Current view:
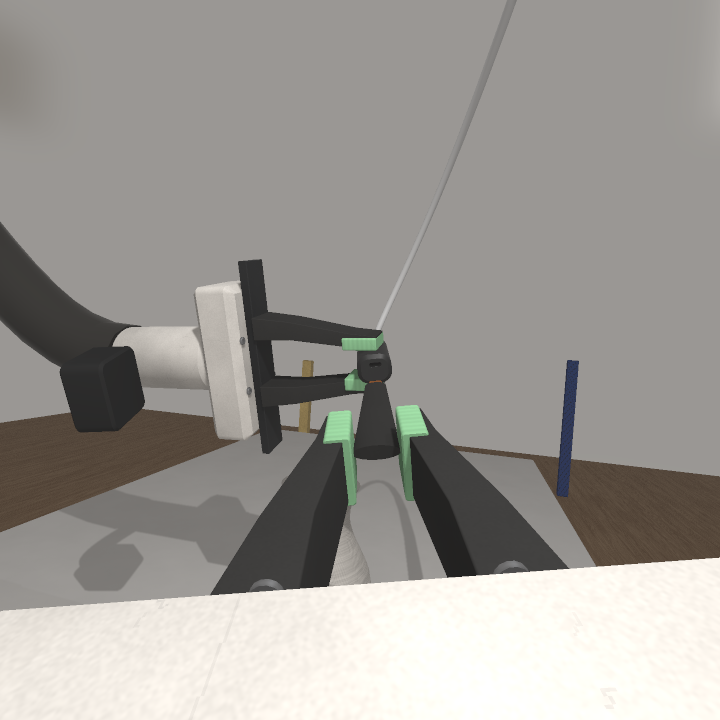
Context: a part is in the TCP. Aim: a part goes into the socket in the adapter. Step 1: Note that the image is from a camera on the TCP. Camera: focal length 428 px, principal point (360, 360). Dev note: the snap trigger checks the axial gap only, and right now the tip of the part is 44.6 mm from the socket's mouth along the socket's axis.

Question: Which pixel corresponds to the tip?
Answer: (375, 382)
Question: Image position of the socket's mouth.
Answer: (375, 364)
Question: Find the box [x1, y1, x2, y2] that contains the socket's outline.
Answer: [369, 362, 381, 367]
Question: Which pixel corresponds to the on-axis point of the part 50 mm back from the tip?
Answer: (376, 420)
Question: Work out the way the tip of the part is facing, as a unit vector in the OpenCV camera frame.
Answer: [0.03, -0.24, 0.97]
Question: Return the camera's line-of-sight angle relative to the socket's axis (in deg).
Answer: 16°
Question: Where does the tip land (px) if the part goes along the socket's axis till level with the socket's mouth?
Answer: (372, 359)
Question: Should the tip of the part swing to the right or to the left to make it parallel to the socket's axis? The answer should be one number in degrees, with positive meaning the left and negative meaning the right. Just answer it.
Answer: 2
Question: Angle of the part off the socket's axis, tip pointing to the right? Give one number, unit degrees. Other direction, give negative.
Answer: 2
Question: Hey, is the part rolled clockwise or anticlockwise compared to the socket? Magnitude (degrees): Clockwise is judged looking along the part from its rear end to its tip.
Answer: 0°
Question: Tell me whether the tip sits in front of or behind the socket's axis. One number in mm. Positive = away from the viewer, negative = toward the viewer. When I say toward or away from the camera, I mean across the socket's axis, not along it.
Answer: -3.6
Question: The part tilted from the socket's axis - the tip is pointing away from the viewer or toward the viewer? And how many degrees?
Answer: away, 1°
